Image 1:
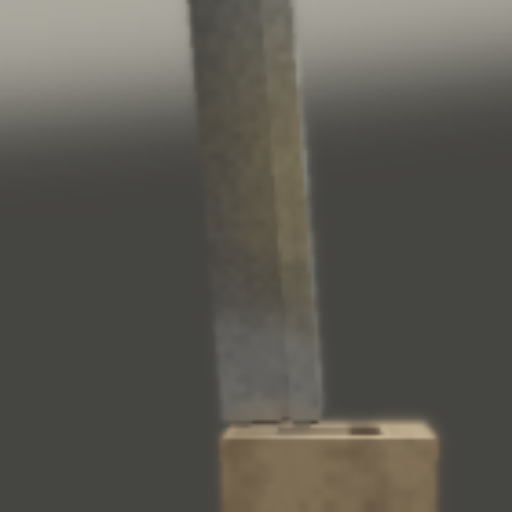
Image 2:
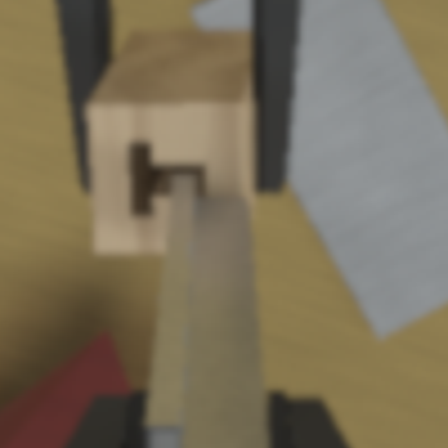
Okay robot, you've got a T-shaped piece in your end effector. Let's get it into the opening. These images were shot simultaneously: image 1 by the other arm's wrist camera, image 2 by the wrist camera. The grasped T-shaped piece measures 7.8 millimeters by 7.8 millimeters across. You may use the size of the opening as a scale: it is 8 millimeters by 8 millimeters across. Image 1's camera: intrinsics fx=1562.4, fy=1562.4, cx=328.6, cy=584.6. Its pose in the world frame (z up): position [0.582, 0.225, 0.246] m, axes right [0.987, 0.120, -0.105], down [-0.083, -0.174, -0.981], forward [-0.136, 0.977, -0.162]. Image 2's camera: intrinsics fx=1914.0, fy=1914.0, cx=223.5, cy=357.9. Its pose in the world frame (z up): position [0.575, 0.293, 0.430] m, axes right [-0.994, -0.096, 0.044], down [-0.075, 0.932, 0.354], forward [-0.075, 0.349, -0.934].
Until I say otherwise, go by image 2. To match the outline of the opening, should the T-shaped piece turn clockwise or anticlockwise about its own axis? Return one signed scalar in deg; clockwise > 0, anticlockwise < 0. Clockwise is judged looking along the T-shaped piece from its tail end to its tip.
-2
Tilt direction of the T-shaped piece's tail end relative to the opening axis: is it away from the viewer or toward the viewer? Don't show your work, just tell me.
Toward
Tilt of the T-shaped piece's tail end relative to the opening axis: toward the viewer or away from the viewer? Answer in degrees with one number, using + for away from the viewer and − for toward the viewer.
-4
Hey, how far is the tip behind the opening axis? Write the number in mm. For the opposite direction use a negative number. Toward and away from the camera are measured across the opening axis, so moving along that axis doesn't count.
1.8
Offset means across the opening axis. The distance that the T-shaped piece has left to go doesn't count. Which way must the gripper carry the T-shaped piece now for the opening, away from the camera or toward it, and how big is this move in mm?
Toward the camera, 1.8 mm.
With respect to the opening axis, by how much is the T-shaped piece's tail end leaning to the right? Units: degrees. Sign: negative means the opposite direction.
3
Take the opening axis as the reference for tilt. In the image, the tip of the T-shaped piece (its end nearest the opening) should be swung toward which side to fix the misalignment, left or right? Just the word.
right
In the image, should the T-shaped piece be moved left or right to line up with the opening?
Left
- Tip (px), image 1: (273, 421)
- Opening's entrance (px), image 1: (329, 430)
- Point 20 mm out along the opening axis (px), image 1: (329, 165)
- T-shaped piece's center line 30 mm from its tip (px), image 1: (243, 25)
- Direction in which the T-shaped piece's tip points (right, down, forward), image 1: [0.07, 0.97, 0.23]
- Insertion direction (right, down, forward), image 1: [0.00, 0.98, 0.18]
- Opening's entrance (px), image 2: (167, 179)
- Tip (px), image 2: (211, 211)
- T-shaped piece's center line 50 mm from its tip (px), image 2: (209, 348)
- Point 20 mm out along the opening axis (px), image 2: (148, 234)
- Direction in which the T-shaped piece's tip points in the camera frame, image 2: [0.00, -0.29, 0.96]
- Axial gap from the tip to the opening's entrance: 0.5 mm
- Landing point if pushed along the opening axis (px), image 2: (211, 210)
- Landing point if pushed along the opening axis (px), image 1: (273, 427)
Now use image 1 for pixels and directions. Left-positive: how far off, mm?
4.4 mm
